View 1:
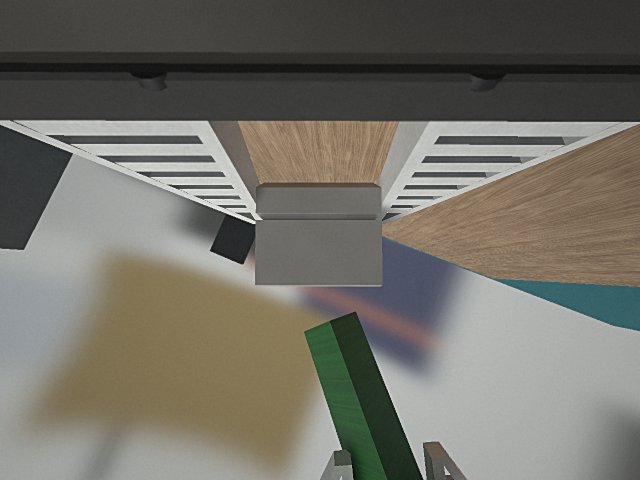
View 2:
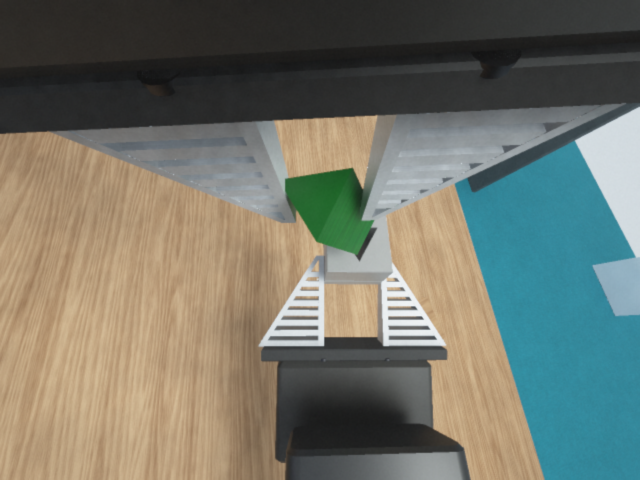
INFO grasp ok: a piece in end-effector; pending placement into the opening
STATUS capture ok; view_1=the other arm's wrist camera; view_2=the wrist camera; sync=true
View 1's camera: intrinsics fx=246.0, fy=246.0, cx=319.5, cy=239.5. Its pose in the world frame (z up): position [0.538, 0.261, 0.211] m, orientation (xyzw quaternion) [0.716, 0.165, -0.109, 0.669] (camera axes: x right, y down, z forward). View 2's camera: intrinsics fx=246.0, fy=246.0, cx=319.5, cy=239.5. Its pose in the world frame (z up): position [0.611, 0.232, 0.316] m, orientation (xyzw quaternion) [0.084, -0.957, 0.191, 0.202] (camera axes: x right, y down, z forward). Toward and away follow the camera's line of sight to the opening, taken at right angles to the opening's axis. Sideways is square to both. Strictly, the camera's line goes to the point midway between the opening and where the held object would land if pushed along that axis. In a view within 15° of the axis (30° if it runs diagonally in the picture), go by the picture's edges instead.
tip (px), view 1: (329, 321)
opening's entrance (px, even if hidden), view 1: (318, 278)
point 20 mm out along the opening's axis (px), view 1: (318, 339)
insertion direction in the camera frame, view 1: [0.00, -1.00, 0.05]
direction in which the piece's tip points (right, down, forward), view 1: [-0.35, -0.88, 0.32]
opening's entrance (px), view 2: (357, 238)
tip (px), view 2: (355, 231)
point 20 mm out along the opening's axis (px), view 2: (366, 220)
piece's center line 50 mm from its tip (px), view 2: (326, 206)
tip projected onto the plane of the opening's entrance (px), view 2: (351, 242)
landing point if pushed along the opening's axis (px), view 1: (329, 279)

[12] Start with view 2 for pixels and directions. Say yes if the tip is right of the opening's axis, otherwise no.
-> no

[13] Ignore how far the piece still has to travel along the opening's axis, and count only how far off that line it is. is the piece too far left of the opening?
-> yes

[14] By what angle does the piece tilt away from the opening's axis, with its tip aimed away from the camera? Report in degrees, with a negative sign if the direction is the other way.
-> 24

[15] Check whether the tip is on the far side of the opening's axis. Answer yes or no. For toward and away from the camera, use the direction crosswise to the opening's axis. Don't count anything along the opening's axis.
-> no

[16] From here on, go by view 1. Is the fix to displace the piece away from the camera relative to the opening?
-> Yes

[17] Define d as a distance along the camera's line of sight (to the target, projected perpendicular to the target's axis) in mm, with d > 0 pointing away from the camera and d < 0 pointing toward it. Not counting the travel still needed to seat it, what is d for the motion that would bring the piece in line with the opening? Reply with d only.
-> 2.4
